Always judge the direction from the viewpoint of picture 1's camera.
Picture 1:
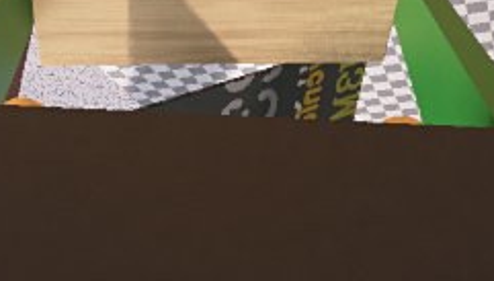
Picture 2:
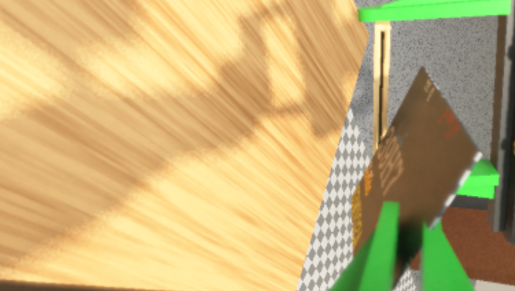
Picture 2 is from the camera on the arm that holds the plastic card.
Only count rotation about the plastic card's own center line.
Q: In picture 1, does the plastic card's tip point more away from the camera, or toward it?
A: toward
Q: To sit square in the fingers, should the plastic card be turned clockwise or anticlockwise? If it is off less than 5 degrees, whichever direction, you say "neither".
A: clockwise
